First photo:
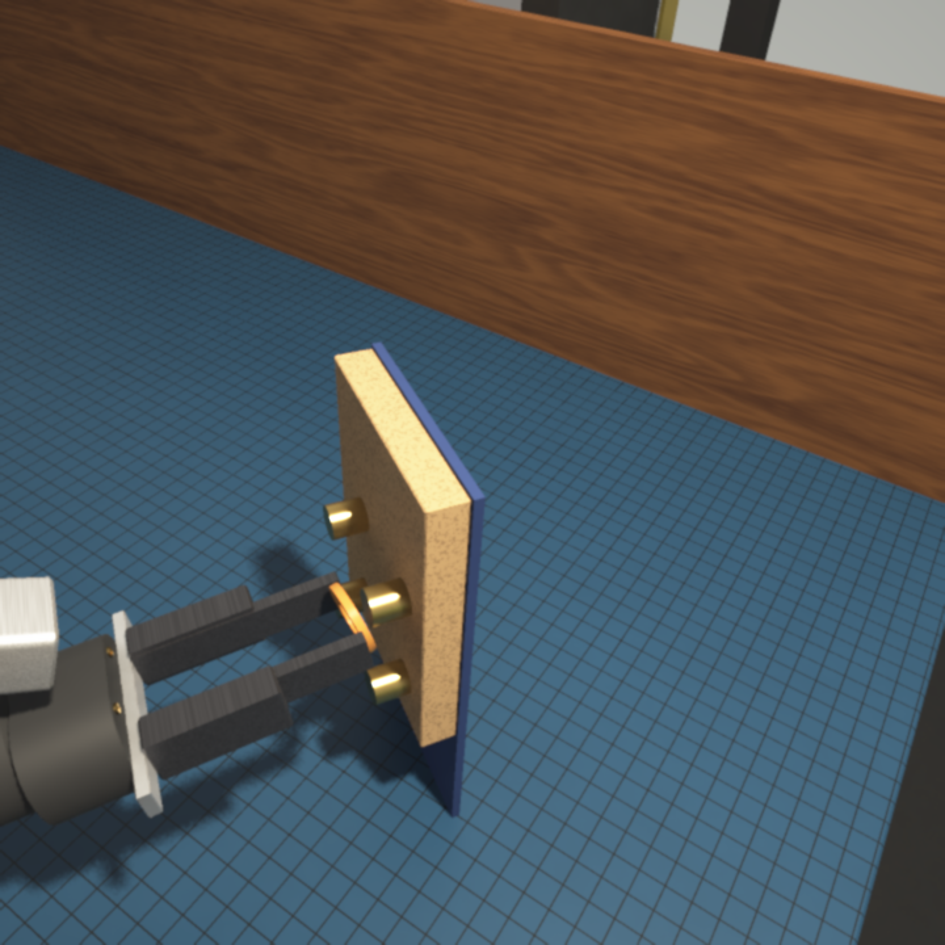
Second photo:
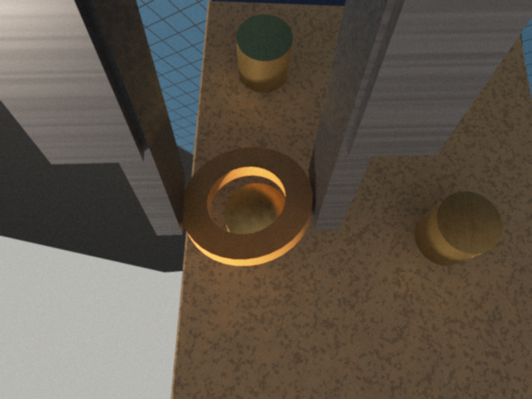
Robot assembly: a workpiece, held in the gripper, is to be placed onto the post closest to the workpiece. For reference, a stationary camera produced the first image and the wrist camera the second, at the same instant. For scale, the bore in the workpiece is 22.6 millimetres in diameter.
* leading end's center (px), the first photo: (356, 615)
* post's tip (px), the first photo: (366, 607)
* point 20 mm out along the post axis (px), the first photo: (327, 619)
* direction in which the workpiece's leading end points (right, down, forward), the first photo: [0.82, -0.49, 0.29]
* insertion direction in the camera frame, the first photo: [0.91, -0.23, 0.35]
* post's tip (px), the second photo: (257, 213)
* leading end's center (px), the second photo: (248, 206)
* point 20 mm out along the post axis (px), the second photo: (257, 191)
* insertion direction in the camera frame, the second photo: [-0.01, 0.31, 0.95]
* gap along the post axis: 6.2 mm
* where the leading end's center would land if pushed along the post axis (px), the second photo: (248, 212)
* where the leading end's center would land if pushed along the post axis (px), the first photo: (368, 611)
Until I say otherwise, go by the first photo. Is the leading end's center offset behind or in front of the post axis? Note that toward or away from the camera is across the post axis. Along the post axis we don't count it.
in front
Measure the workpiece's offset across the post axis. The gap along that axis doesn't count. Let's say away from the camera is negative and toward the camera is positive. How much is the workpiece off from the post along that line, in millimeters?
+1.6 mm
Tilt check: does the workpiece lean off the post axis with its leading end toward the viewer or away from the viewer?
toward
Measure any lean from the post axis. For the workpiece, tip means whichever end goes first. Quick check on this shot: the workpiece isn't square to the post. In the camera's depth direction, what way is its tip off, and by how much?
Toward the camera, 5°
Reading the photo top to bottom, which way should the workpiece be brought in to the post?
Toward the top
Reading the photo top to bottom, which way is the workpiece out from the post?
Toward the bottom
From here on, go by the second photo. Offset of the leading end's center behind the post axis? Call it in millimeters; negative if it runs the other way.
0.3
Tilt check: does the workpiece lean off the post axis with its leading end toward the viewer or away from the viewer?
toward
